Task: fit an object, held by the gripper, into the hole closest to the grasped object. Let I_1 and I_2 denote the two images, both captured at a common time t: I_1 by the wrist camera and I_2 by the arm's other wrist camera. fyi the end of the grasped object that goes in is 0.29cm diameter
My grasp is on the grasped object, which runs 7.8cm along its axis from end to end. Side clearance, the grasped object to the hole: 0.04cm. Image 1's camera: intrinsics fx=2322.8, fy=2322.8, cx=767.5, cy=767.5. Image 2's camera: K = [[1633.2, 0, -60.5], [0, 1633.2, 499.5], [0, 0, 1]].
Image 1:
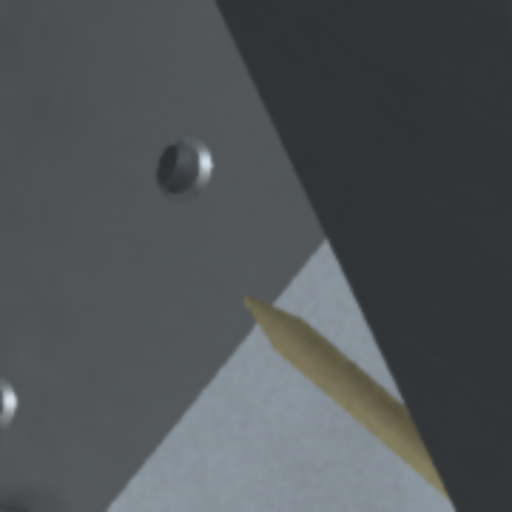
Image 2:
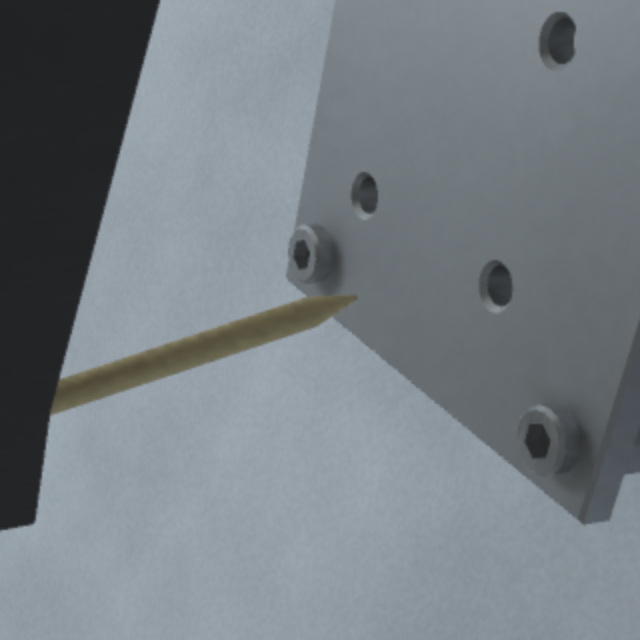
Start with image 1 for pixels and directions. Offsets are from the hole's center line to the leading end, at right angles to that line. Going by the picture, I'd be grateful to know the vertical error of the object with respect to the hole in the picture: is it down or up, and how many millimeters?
Down, 6 mm
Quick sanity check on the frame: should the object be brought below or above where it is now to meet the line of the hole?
Above
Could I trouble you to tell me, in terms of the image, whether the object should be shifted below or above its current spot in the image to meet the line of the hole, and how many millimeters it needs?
Above, 6 mm
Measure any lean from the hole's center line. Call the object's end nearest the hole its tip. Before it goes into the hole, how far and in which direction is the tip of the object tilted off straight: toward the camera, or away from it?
14.3° toward the camera
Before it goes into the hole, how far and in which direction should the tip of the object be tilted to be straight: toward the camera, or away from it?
14.3° away from the camera
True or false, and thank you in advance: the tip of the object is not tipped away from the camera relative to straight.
True
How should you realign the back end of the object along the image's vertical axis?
Tilt it up
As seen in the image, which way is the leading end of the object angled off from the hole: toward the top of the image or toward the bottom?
top
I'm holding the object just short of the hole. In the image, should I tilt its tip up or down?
Down
